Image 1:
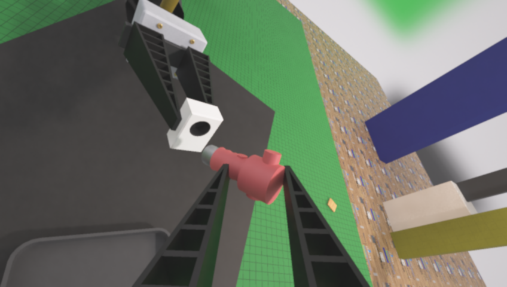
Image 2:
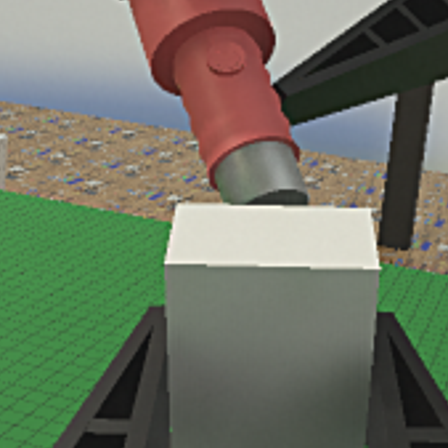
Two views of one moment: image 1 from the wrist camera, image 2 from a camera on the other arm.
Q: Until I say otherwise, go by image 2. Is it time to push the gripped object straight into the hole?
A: No. Tilt the gripped object's back end 19° right and 31° farther from the camera, pivoting on its tip. Shift the gripped object 0.8 mm right and 1.8 mm closer to the camera. Then slide it straight in.
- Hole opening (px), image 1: (200, 128)
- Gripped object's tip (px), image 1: (208, 154)
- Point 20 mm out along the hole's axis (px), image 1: (207, 149)
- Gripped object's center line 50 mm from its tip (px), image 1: (272, 183)
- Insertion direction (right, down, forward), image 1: [-0.39, -0.73, 0.56]
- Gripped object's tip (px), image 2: (271, 212)
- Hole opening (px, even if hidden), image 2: (274, 280)
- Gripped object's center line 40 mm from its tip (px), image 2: (204, 29)
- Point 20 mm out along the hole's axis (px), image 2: (276, 210)
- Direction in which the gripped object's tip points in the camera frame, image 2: [0.30, 0.81, -0.50]
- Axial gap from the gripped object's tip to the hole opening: 22.6 mm
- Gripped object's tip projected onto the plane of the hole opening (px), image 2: (268, 290)
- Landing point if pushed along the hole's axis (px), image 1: (200, 130)
